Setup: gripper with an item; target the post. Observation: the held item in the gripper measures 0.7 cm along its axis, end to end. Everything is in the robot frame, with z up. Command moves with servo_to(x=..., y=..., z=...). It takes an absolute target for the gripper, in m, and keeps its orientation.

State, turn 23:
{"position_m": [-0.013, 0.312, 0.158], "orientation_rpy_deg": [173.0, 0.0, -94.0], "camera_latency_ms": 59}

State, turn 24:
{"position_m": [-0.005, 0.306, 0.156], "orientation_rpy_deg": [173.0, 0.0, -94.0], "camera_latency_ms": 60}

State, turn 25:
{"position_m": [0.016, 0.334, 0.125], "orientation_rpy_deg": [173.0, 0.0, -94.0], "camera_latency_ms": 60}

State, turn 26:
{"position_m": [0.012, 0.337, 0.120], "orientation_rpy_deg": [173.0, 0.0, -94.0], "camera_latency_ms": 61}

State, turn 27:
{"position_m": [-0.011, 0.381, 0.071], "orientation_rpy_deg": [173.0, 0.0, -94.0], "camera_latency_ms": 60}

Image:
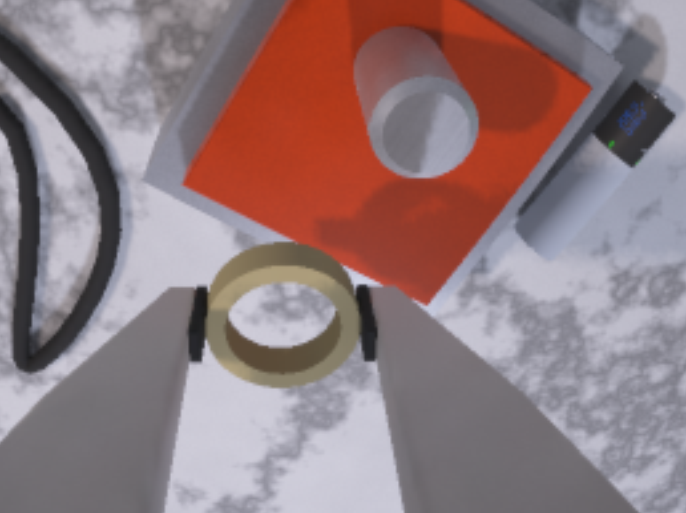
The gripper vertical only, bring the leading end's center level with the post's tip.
servo_to(x=-0.011, y=0.381, z=0.067)
